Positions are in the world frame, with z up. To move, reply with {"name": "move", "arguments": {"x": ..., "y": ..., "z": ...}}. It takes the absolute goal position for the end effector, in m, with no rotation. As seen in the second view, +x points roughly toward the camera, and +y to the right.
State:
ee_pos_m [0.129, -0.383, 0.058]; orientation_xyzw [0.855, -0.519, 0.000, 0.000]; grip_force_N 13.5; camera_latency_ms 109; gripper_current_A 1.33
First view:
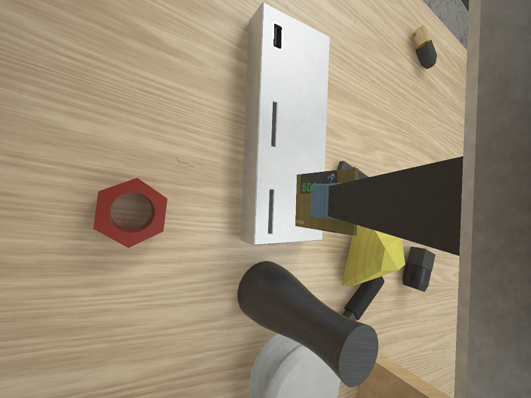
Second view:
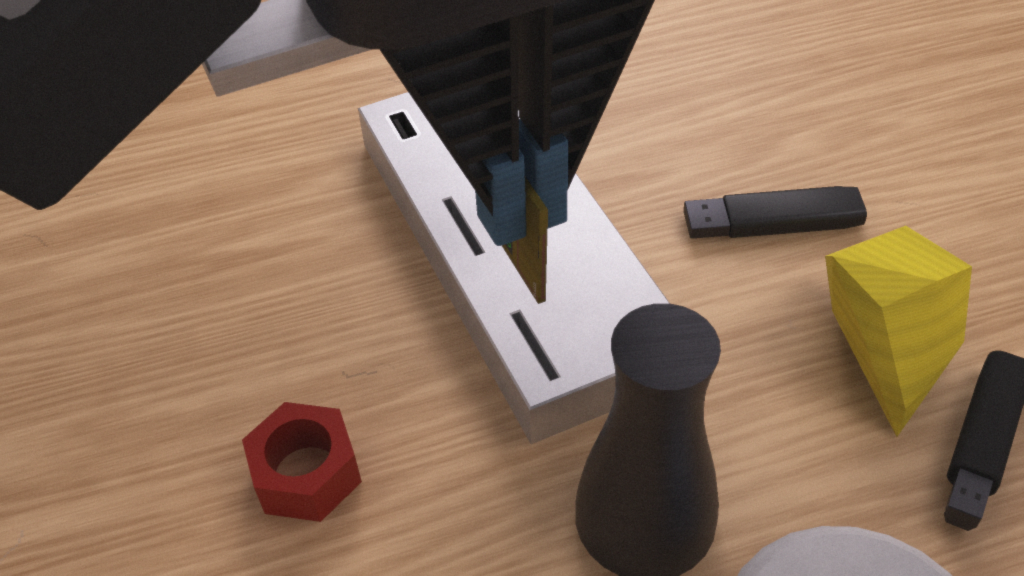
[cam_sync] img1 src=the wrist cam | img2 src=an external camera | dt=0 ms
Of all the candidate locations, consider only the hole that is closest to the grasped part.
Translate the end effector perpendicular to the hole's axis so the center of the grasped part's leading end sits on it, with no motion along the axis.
{"name": "move", "arguments": {"x": 0.135, "y": -0.380, "z": 0.058}}
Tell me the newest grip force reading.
13.5 N
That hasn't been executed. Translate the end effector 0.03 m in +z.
{"name": "move", "arguments": {"x": 0.129, "y": -0.383, "z": 0.088}}
